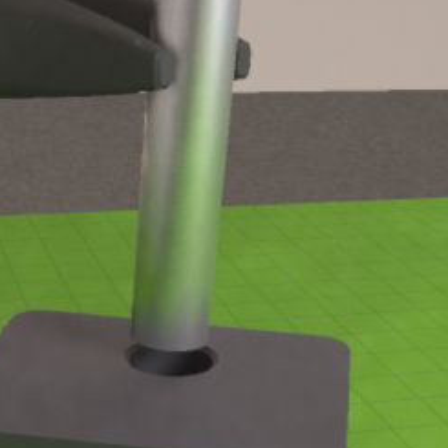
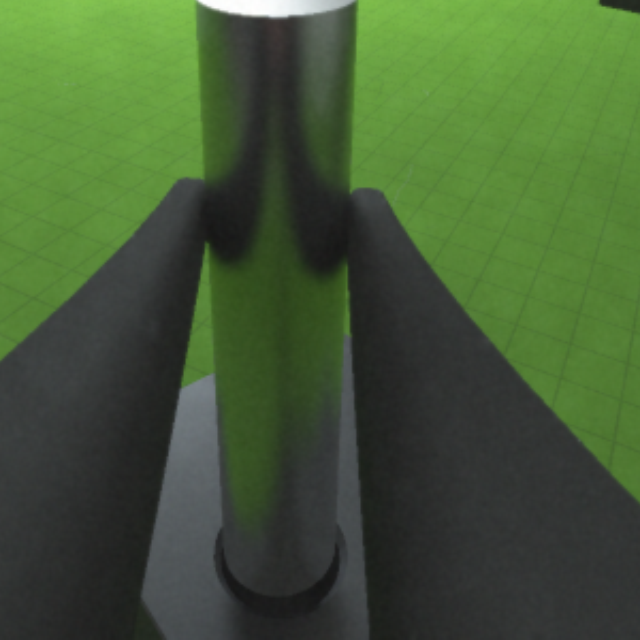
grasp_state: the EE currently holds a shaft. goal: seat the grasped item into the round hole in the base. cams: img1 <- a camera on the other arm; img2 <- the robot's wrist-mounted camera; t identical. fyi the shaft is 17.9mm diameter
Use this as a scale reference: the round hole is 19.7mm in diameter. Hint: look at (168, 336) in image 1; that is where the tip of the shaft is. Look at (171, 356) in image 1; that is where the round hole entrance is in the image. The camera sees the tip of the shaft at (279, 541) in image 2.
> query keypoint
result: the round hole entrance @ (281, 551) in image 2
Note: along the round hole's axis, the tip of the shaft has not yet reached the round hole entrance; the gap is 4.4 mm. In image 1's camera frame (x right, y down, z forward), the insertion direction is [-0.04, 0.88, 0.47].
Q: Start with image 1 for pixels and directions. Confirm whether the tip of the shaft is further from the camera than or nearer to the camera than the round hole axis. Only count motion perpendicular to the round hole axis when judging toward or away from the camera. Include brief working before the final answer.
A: Image 1: lower end at (168, 336), round hole at (171, 356)
Image 2: lower end at (279, 541), round hole at (281, 551)
Let g be the gap along the axis, d the offset away from image 1's camera, and s the offset to the right in image 1
s ≈ -0.7 mm
In image 1 it looks 4.6 mm out along the axis: 0.92 g + 0.4 d = 4.6
In image 2 it looks 1.3 mm out along the axis: 0.58 g - 0.62 d + 0.53 s = 1.3
Solving: g = 4.4 mm, d = 1.4 mm
=> Further
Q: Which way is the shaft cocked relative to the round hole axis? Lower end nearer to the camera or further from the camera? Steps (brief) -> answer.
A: If it were straight, the shaft would be seen about 68° from end-on
It's seen about 70° from end-on
Its rear end leans 70 - 68 = 2° further from the camera, so its lower end points nearer to the camera
=> Nearer
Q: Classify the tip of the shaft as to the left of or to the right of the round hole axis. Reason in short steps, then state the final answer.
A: Lower end at (168, 336), round hole at (171, 356)
Gap along the axis ≈ 4.4 mm
Pushed straight in, it lands at (168, 354)
Its miss has a component of 3.0 px to the left
Scale that way ≈ 4.32 px/mm
Offset = 3.0 / 4.32 = 0.7 mm
=> Left
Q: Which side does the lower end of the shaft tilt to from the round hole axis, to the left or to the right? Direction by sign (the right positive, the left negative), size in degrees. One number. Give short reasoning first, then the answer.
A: Lower end at (168, 336)
50 mm back along its center line: (187, 113)
If it were straight, that would be at (177, 114)
The difference has a component of 10.1 px to the right
At about 4.76 px/mm, that's 10.1 / 4.76 = 2.1 mm
Its rear end leans asin(2.1 / 50) = 2° that way, so its lower end points to the left
=> -2
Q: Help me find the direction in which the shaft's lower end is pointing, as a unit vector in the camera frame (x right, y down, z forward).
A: [-0.08, 0.90, 0.43]
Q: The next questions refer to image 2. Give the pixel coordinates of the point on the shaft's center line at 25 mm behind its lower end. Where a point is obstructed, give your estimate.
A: (279, 427)
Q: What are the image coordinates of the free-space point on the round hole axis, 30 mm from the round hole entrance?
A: (292, 417)
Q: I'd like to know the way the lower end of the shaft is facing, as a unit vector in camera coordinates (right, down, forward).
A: [-0.02, 0.90, 0.43]
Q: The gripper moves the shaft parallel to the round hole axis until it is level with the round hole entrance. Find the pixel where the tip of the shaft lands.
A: (278, 559)
